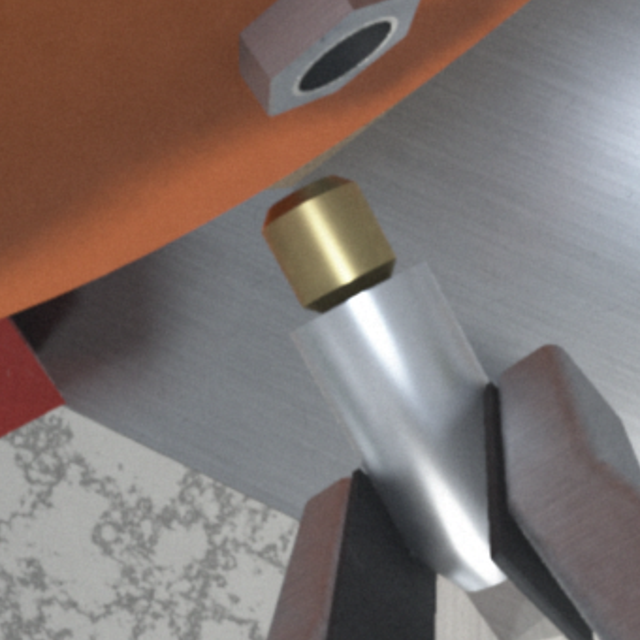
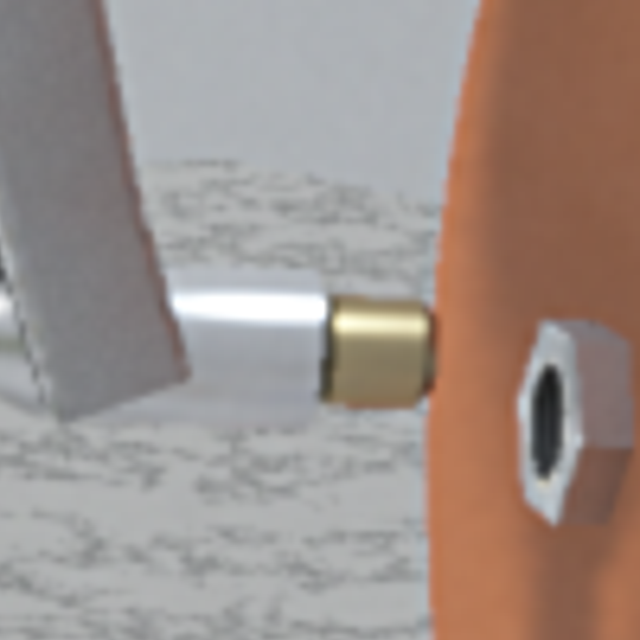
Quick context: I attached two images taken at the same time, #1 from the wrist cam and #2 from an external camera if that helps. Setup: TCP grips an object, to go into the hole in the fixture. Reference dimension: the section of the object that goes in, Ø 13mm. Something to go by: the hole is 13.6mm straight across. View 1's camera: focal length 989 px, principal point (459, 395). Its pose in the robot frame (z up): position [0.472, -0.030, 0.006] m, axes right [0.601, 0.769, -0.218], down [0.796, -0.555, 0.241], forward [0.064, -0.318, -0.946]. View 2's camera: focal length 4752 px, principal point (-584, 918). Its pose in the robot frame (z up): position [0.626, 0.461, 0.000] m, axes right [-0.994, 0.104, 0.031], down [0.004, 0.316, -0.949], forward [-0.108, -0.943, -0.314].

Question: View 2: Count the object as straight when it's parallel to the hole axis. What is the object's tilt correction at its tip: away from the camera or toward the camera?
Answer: The tip needs 7° away from the camera.
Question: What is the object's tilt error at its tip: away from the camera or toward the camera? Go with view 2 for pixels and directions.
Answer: The tip is off by 7° toward the camera.
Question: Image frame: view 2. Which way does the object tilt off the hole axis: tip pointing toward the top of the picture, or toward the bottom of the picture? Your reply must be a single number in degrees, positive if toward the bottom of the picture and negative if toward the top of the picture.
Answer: 1
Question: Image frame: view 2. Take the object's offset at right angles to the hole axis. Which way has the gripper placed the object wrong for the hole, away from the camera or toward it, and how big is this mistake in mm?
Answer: Away from the camera, 11.3 mm.
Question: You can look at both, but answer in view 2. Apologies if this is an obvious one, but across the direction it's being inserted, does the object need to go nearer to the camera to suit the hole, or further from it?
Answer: nearer
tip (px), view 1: (301, 193)
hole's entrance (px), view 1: (345, 57)
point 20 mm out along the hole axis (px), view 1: (439, 197)
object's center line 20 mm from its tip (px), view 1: (381, 340)
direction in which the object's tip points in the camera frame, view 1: [-0.47, -0.88, -0.12]
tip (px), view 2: (432, 354)
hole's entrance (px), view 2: (547, 422)
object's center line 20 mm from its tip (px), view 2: (259, 348)
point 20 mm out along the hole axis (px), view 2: (374, 419)
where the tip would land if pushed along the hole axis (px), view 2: (521, 356)
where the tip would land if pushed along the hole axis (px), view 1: (250, 119)
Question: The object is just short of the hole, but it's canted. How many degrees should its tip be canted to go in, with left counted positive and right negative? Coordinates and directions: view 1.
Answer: +6°
